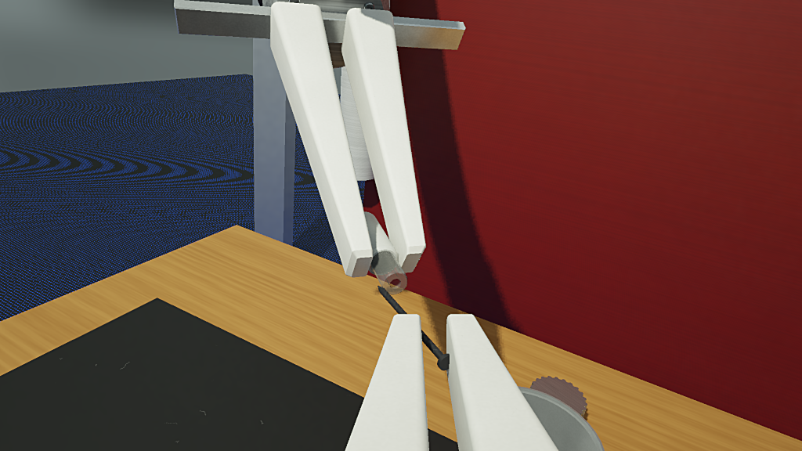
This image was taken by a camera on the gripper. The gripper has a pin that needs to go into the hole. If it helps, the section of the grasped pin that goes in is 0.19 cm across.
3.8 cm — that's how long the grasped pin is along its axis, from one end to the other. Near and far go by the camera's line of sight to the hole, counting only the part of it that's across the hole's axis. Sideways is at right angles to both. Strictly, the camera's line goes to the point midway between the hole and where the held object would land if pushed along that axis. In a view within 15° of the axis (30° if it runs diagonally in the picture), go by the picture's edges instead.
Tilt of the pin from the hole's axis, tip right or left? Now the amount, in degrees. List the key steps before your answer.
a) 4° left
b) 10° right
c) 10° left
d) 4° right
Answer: Tip at (377, 285)
30 mm back along its center line: (429, 343)
If it were straight, that would be at (410, 351)
The difference has a component of 20.4 px right
At about 4.08 px/mm, that's 20.4 / 4.08 = 5.0 mm
Its tail end leans asin(5.0 / 30) = 10° that way, so its tip points left
So: c
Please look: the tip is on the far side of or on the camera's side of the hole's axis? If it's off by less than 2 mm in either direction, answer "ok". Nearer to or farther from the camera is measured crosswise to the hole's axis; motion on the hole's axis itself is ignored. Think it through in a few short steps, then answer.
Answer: Tip at (377, 285), hole at (395, 283)
Gap along the axis ≈ 6.6 mm
Pushed straight in, it lands at (372, 274)
Its miss has a component of 19.3 px towards the camera
Scale that way ≈ 2.6 px/mm
Offset = 19.3 / 2.6 = 7.4 mm
So: camera's side
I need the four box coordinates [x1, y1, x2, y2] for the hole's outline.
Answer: [389, 278, 400, 288]
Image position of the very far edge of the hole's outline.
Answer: (397, 288)
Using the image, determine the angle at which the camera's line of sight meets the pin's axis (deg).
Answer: 40°
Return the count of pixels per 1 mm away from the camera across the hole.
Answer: 2.5
